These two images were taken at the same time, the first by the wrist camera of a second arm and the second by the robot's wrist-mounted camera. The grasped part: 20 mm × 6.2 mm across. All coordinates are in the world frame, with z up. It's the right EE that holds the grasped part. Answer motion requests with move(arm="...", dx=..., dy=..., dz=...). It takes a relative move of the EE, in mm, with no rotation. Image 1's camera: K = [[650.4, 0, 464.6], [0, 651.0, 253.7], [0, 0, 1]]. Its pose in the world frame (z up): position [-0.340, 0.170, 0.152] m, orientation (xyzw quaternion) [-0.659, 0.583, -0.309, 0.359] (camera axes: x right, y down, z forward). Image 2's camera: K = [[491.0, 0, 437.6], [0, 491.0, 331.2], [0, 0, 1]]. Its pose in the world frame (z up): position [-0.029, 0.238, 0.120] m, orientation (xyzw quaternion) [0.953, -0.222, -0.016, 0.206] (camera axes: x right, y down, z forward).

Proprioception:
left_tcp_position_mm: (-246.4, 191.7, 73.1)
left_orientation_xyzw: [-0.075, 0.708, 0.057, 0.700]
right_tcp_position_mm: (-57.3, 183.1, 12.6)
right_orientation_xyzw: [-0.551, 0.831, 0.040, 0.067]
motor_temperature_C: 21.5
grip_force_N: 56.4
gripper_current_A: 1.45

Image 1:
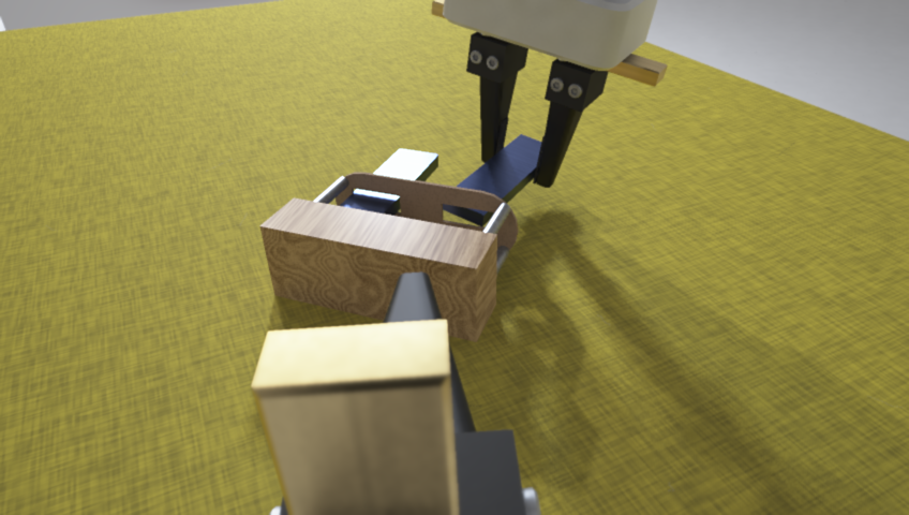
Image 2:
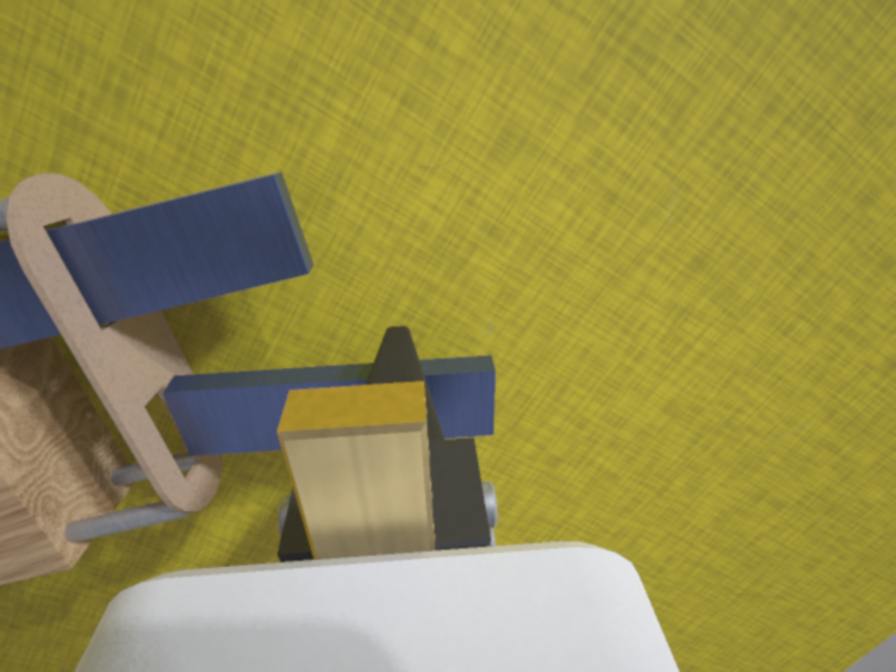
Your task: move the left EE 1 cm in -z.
move(arm="left", dx=0.0, dy=0.0, dz=-10.0)
